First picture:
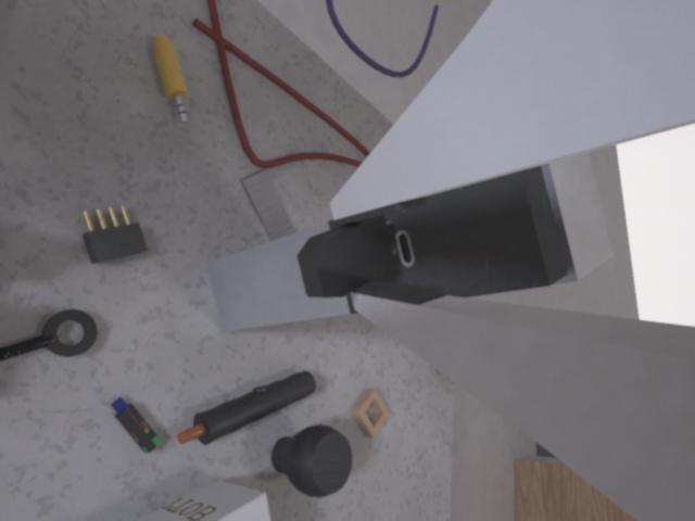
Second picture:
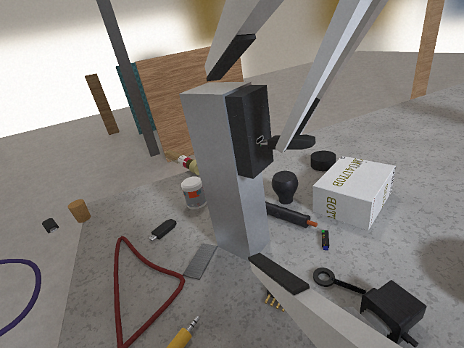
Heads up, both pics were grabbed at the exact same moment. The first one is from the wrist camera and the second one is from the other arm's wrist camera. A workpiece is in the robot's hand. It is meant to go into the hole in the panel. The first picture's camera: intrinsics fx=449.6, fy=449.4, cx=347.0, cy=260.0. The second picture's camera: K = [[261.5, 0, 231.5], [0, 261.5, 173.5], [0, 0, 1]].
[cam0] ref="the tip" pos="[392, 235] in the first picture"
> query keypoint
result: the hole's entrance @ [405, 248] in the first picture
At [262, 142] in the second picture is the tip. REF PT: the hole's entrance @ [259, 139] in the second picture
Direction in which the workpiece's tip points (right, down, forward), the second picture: [-0.84, -0.06, 0.54]
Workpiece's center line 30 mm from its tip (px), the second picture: [303, 141]
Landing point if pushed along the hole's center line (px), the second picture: [256, 141]
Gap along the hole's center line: 5 mm
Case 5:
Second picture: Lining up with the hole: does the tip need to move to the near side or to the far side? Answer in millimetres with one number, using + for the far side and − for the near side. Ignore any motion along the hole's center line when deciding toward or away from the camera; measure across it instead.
4
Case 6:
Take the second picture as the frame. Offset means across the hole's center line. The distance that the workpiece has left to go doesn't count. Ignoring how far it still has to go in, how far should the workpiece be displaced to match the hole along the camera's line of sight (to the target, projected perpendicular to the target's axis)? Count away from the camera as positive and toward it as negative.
+4 mm
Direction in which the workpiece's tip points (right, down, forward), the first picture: [0.54, -0.27, 0.79]
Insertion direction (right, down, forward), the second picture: [-0.78, -0.20, 0.60]
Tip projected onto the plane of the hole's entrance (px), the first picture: [402, 233]
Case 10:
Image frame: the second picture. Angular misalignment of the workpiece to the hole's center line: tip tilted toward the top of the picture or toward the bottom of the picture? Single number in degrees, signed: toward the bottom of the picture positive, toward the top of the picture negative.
8
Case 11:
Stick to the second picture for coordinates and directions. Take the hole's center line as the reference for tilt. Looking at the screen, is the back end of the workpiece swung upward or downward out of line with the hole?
upward
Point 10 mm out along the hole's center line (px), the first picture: [384, 253]
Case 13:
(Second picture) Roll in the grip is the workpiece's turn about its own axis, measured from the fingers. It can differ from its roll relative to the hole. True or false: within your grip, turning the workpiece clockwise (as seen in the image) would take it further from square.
True
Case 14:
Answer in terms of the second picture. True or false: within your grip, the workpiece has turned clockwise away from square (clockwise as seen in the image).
True
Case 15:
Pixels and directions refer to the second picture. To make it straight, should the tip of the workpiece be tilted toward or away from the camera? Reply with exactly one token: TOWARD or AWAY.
AWAY
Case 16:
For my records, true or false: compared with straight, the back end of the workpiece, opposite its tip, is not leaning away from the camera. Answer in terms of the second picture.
False
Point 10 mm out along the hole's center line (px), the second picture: [271, 141]
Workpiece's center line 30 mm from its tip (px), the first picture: [328, 266]
